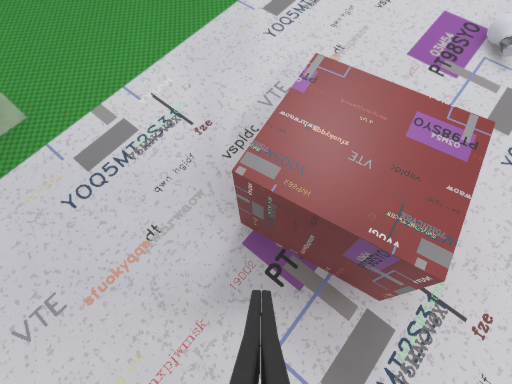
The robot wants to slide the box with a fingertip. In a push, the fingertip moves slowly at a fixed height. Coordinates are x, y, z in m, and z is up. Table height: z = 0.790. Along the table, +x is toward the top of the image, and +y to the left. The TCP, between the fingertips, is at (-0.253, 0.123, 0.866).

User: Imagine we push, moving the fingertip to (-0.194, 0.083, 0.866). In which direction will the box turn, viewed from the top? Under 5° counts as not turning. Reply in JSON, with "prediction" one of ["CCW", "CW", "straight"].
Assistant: {"prediction": "straight"}

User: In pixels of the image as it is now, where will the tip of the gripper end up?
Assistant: (335, 189)

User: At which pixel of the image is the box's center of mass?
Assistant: (348, 180)
